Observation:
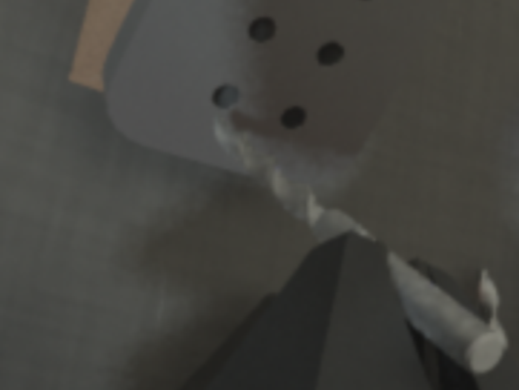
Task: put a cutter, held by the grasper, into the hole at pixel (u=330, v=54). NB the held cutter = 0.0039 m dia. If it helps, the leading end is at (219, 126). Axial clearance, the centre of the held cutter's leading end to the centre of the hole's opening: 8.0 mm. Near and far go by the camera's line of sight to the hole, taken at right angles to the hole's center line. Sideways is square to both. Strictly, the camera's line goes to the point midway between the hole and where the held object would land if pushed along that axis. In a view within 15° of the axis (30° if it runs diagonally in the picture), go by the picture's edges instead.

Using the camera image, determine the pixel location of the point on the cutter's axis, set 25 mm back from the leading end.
(293, 193)
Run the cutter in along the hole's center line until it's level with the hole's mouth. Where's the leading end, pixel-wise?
(207, 97)
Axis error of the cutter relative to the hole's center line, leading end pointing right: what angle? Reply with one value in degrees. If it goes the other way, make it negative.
-12
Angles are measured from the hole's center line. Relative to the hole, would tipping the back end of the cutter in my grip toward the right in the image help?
No
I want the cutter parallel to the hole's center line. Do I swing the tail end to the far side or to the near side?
Far side
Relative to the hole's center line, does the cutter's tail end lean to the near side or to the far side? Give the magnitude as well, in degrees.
10° to the near side
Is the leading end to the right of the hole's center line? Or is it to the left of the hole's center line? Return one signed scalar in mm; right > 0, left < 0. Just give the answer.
-19.1
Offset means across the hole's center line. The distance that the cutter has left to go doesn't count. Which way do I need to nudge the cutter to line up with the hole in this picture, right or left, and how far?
Right, 19.1 mm
